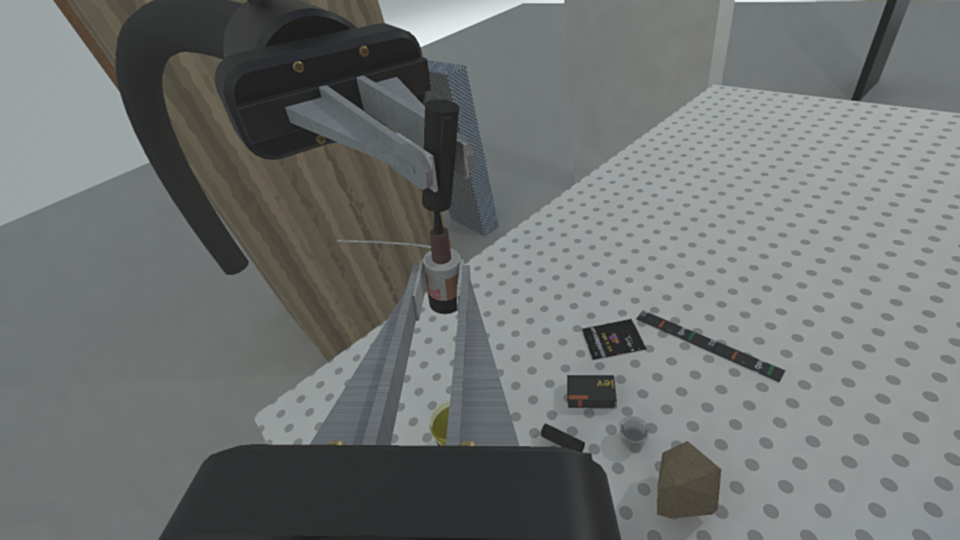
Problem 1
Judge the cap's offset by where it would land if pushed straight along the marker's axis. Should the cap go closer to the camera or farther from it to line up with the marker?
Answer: Farther
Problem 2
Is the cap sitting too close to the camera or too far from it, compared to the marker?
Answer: Too close
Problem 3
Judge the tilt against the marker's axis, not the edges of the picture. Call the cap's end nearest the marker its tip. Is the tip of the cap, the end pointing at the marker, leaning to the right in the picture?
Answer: No
